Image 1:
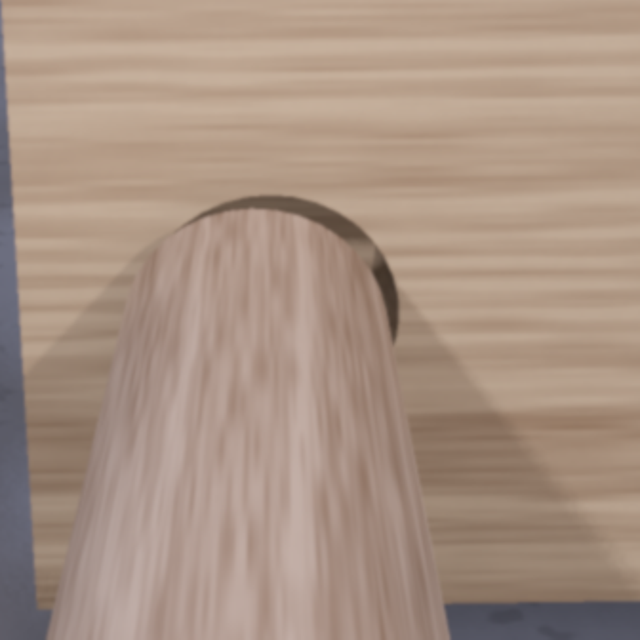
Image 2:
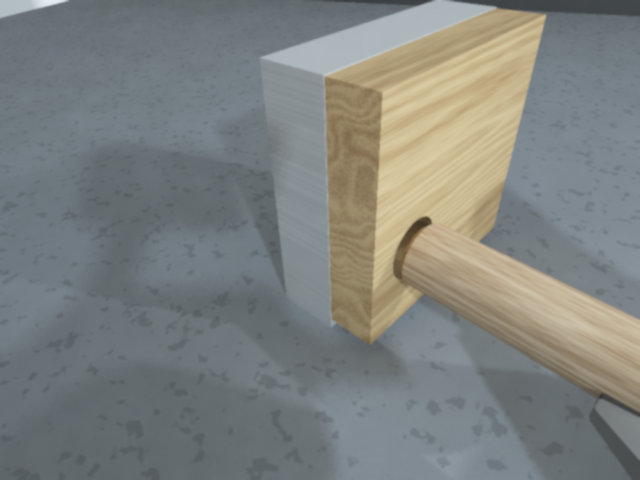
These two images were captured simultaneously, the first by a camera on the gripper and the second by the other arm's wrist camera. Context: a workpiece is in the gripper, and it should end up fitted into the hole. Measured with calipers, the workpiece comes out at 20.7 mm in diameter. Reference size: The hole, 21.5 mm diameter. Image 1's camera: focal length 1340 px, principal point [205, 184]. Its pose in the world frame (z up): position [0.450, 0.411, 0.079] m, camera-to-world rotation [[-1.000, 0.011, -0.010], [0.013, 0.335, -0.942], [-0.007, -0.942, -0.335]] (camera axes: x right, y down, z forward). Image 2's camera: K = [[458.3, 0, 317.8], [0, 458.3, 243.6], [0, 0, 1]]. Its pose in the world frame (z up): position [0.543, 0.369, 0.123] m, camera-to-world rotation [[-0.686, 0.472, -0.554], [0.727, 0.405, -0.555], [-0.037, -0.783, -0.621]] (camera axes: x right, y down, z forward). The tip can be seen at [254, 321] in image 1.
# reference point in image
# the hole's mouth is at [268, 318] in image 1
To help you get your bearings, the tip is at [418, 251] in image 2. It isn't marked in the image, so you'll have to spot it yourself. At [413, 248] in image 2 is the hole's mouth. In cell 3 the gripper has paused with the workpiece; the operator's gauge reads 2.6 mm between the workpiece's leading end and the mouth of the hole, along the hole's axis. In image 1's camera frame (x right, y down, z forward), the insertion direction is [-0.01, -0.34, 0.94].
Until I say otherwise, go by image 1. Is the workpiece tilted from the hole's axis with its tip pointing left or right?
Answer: right
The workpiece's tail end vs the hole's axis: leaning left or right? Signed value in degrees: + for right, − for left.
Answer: -3
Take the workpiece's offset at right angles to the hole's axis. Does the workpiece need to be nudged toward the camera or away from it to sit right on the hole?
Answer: Away from it
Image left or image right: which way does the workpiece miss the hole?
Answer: Image left
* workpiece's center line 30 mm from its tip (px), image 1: [250, 542]
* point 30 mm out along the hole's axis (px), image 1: [296, 530]
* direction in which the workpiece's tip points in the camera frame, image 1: [0.04, -0.34, 0.94]
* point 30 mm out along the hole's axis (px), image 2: [505, 292]
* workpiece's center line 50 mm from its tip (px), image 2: [586, 342]
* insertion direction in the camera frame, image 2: [-0.73, -0.40, 0.55]
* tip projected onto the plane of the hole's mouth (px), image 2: [411, 247]
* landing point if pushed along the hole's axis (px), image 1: [253, 308]
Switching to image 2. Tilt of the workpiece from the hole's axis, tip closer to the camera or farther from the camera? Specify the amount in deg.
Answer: farther, 2 deg
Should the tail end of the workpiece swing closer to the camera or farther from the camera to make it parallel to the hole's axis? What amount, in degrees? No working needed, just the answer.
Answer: farther, 2 deg
